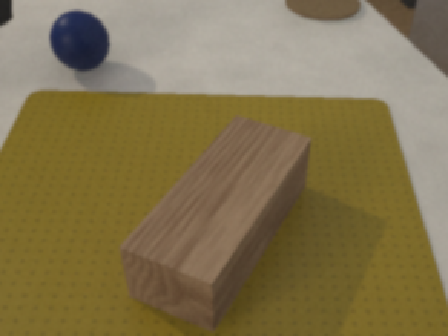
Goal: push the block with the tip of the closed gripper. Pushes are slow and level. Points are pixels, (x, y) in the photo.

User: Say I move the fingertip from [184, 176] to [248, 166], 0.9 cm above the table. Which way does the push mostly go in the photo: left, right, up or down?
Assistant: right

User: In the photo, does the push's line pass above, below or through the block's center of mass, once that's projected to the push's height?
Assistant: Above it

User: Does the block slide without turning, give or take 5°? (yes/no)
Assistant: no
